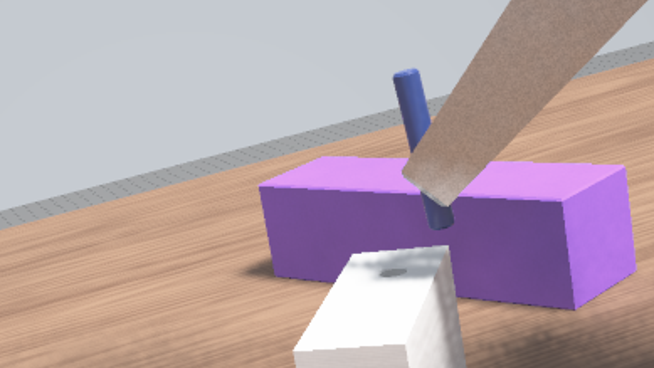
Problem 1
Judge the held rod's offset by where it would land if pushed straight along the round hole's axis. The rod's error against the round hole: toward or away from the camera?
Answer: Toward

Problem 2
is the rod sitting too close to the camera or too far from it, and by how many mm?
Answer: too close to the camera, 3 mm

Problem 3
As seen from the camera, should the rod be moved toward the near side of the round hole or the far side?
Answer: far

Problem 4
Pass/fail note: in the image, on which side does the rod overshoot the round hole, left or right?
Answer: Right

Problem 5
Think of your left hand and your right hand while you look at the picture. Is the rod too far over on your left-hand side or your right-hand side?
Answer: It's too far over on the right-hand side.

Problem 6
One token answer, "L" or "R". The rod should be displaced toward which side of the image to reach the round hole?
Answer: L

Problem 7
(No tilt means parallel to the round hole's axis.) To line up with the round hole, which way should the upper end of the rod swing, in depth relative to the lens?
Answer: Toward the lens

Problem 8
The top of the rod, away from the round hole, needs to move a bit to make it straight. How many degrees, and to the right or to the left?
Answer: 5° to the right
